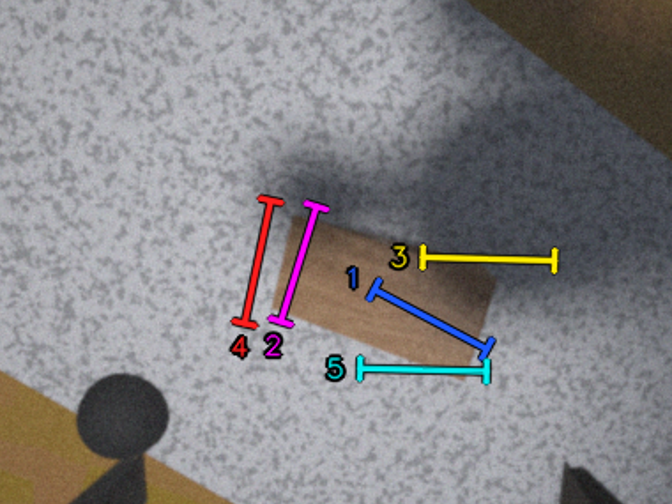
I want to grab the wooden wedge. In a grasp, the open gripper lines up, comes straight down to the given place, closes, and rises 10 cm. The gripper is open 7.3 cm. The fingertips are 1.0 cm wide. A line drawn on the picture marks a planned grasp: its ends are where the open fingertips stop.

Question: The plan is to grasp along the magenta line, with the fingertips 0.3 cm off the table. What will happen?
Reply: It's held firmly, and lifts cleanly.
